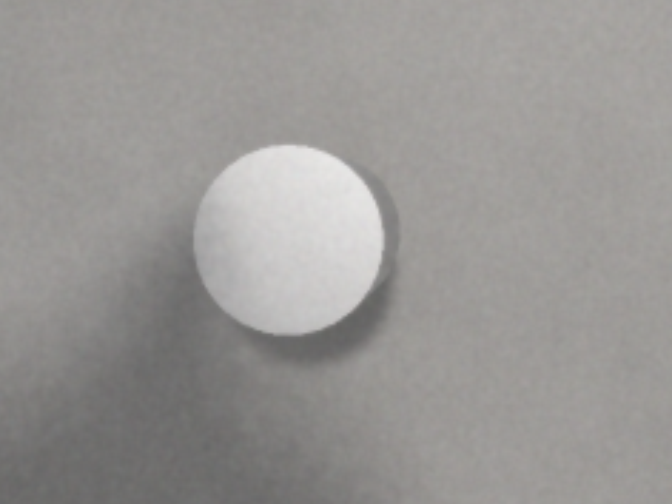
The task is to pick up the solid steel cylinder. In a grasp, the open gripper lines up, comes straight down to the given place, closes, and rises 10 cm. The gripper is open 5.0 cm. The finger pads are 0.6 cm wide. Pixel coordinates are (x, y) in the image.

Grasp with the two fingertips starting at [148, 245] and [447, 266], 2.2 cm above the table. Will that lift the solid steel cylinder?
Yes
